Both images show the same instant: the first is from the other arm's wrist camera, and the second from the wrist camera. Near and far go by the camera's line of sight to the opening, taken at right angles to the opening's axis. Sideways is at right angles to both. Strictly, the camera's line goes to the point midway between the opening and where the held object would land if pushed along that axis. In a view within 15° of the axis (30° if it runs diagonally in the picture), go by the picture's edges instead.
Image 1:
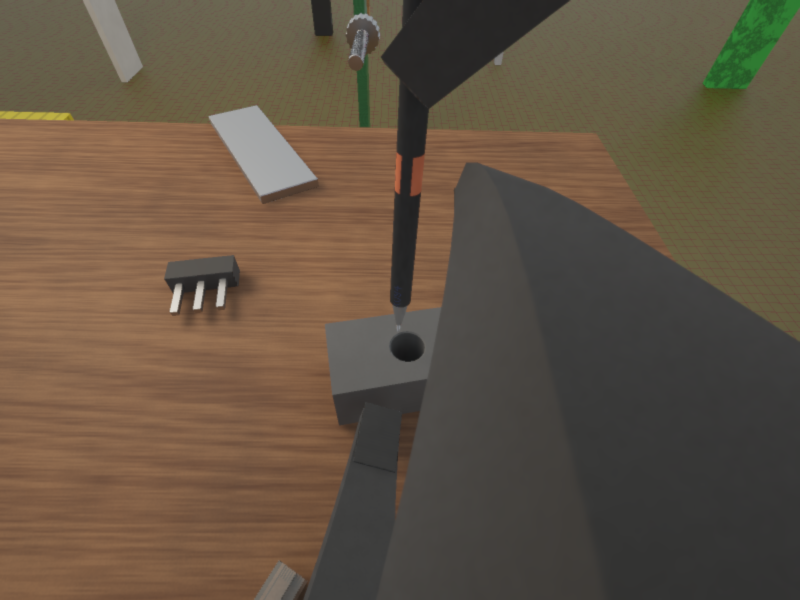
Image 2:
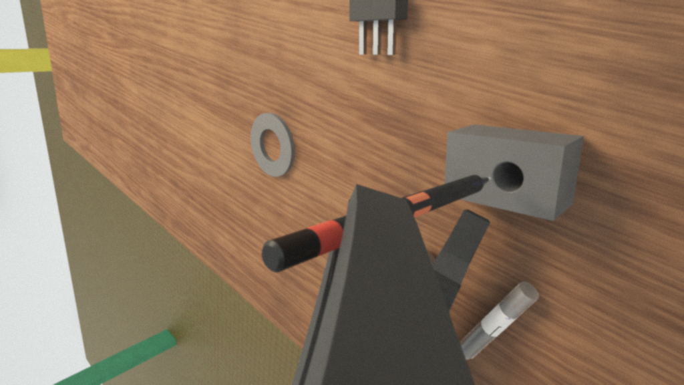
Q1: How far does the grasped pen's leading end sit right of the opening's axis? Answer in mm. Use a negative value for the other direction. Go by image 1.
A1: -4.5
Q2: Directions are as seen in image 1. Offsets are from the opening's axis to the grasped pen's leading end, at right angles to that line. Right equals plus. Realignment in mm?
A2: 4.5 mm
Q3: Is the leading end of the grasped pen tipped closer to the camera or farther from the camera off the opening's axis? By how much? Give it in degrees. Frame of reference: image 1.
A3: closer, 6°
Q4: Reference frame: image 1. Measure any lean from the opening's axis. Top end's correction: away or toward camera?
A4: toward
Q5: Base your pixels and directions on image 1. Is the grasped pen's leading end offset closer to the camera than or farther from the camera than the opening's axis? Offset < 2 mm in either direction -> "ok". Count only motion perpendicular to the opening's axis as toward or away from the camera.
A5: ok
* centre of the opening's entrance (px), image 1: (407, 346)
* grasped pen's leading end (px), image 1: (398, 330)
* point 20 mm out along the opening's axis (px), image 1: (409, 319)
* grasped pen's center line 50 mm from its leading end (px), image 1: (404, 234)
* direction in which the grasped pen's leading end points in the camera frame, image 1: [-0.05, 0.71, 0.70]
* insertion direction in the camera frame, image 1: [-0.03, 0.64, 0.77]
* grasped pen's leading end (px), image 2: (490, 178)
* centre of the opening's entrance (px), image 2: (507, 177)
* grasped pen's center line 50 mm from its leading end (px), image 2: (442, 195)
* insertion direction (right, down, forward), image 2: [0.67, -0.25, 0.70]
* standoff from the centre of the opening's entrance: 11.3 mm
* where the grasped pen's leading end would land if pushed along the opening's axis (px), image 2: (499, 173)
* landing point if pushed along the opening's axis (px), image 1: (397, 345)
